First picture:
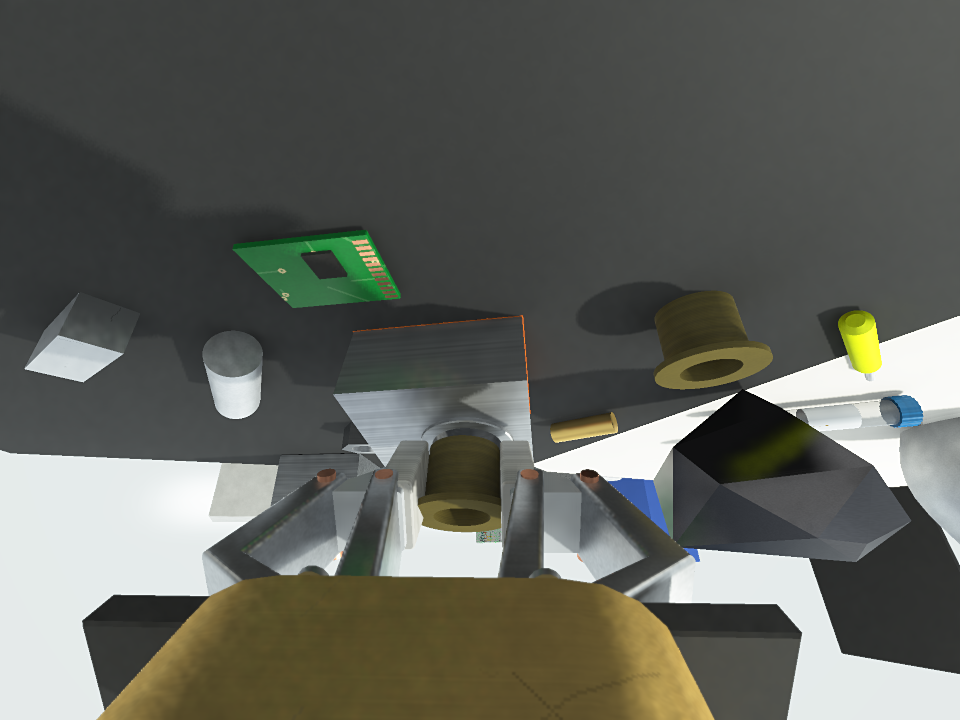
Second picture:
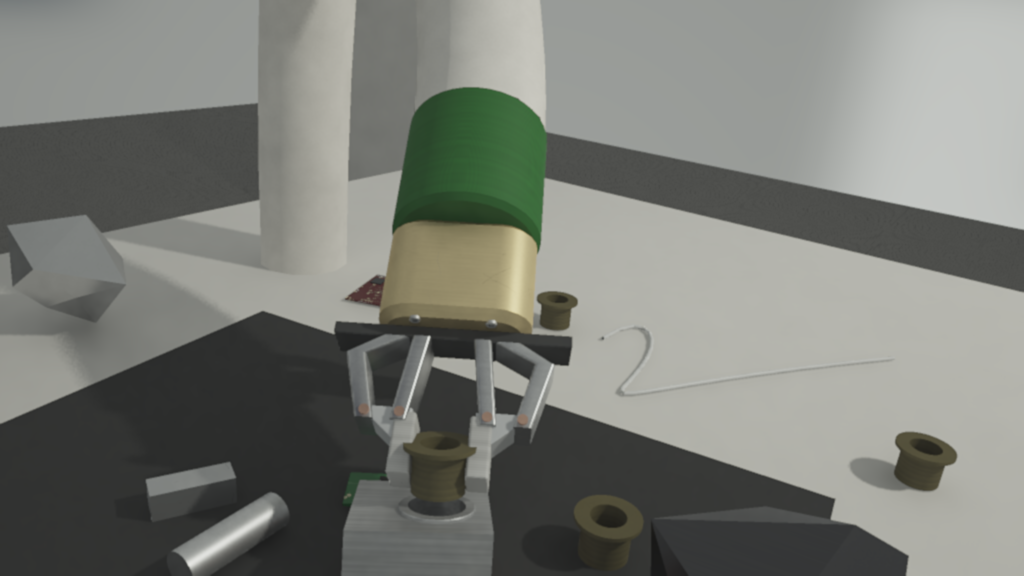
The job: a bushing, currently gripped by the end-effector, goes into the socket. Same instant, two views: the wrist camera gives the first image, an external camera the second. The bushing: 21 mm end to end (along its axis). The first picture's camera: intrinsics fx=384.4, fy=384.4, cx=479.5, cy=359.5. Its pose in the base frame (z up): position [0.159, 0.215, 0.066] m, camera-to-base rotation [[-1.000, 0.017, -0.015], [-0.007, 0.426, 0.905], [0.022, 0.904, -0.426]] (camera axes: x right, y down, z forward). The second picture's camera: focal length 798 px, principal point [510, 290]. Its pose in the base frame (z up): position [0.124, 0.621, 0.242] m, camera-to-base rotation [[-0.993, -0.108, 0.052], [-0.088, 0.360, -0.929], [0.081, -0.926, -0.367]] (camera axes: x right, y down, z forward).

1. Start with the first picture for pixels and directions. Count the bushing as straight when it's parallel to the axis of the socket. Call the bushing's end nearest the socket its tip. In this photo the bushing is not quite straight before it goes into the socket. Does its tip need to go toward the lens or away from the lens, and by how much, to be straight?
Away from the lens, 2°
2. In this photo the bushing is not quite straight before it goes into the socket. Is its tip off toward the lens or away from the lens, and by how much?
Toward the lens, 2°
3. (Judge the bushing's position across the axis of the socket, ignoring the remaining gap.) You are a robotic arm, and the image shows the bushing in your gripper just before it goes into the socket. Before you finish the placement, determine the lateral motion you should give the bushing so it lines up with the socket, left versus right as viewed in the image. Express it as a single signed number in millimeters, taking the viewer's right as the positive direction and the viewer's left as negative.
+0.7 mm
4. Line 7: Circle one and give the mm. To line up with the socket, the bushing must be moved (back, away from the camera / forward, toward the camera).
Back, away from the camera, 4.6 mm
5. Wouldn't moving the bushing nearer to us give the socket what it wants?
No
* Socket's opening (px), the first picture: [467, 446]
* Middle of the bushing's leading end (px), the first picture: [464, 451]
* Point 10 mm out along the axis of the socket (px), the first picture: [466, 473]
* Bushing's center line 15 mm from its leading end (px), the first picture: [462, 497]
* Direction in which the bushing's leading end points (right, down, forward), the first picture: [0.02, -0.78, 0.63]
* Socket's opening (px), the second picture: [437, 505]
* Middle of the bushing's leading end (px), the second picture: [438, 491]
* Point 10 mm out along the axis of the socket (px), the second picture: [438, 481]
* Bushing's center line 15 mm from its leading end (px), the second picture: [439, 456]
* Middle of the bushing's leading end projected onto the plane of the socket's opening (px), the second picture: [437, 501]
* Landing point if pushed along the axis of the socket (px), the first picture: [465, 439]
